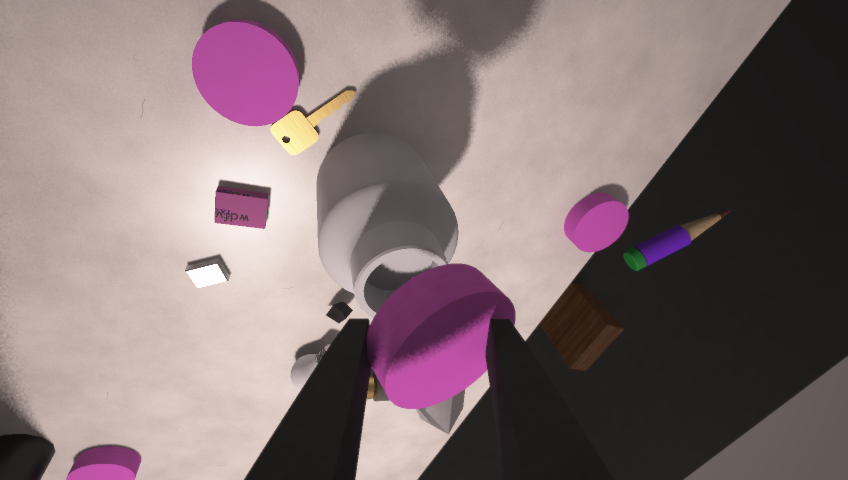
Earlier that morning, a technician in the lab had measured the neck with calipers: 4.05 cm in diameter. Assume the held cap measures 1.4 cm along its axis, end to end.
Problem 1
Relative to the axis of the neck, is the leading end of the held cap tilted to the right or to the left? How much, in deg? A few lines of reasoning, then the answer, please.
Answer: Leading end at (430, 321)
10 mm back along its center line: (448, 344)
If it were straight, that would be at (439, 346)
The difference has a component of 9.0 px to the right
At about 3.46 px/mm, that's 9.0 / 3.46 = 2.6 mm
Its back end leans asin(2.6 / 10) = 15° that way, so its leading end points to the left
So: 15° left

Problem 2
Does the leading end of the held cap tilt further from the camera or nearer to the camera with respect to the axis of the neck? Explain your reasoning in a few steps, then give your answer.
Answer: Leading end at (430, 321)
10 mm back along its center line: (448, 344)
If it were straight, that would be at (439, 346)
The difference has a component of 1.9 px further from the camera
At about 2.21 px/mm, that's 1.9 / 2.21 = 0.9 mm
Its back end leans asin(0.9 / 10) = 5° that way, so its leading end points nearer to the camera
So: Nearer

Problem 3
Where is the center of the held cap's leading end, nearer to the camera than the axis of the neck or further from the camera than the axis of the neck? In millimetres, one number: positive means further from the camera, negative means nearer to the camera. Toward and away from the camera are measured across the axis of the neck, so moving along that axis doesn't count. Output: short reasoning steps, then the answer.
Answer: Leading end at (430, 321), neck at (404, 288)
Gap along the axis ≈ 34.6 mm
Pushed straight on, it lands at (407, 256)
Its miss has a component of 28.9 px nearer to the camera
Scale that way ≈ 1.94 px/mm
Offset = 28.9 / 1.94 = 14.9 mm
So: -14.9
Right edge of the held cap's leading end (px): (487, 286)
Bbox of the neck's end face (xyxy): [356, 248, 450, 322]
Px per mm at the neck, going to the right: 2.5
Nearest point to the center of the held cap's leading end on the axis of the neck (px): (425, 355)
